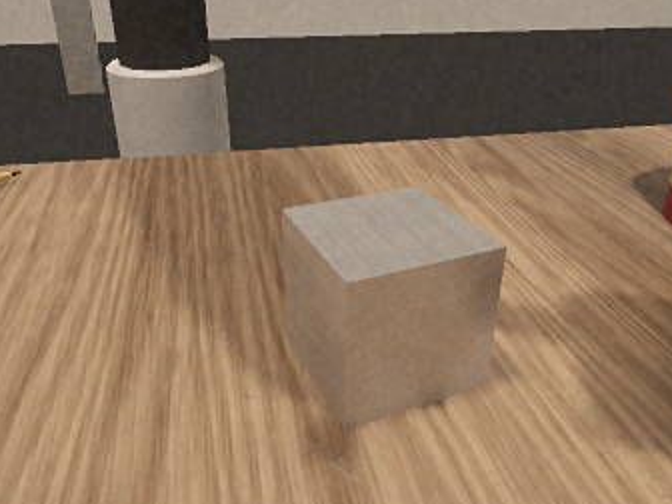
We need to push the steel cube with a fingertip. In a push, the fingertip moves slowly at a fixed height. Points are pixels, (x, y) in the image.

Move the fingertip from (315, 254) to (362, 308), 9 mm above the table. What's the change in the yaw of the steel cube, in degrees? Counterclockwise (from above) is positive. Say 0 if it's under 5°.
0
